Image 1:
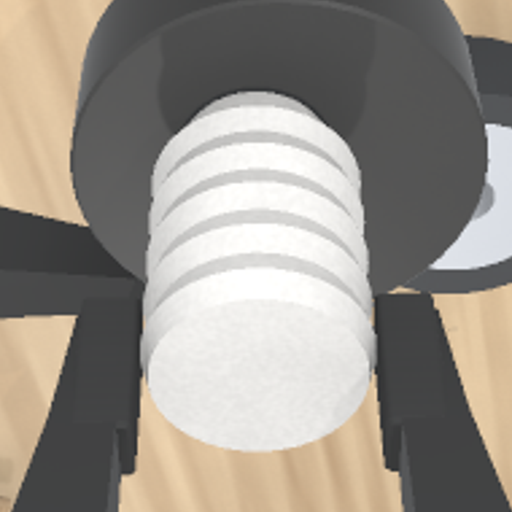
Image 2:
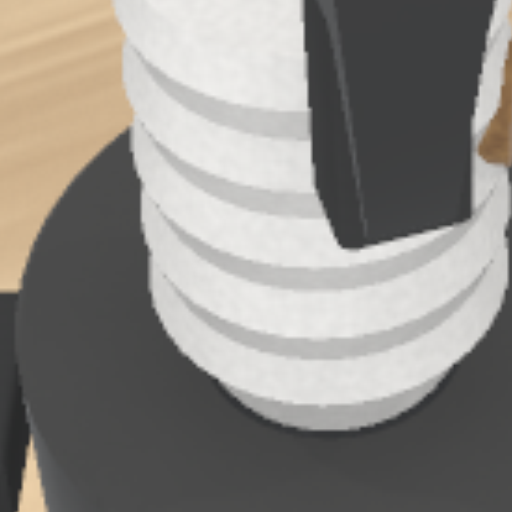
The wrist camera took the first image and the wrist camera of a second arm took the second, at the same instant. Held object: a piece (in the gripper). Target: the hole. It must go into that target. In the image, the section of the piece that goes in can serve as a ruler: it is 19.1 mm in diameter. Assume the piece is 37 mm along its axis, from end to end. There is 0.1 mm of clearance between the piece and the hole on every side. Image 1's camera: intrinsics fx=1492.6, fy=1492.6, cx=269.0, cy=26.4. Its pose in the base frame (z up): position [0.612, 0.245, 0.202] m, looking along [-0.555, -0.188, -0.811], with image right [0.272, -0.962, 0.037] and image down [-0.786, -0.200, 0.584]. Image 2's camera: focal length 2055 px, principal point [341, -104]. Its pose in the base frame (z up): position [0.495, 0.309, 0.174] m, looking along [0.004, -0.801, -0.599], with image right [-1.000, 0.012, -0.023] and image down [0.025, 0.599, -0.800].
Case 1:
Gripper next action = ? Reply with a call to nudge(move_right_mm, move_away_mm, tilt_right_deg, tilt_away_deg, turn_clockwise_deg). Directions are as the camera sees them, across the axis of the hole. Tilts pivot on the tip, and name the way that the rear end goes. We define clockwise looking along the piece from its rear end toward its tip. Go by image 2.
nudge(0.0, 0.0, 0, 0, 0)
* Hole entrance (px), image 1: [255, 148]
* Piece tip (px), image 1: [255, 149]
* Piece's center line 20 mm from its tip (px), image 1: [257, 262]
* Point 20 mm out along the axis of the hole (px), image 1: [257, 261]
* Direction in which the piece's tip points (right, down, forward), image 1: [-0.02, -0.57, 0.82]
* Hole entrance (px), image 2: [332, 329]
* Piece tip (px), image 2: [332, 327]
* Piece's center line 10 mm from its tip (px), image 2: [327, 233]
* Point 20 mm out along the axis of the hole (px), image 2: [322, 131]
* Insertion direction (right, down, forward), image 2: [0.03, 0.79, 0.62]
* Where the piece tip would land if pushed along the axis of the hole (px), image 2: [332, 329]
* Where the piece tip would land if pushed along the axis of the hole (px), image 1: [255, 148]
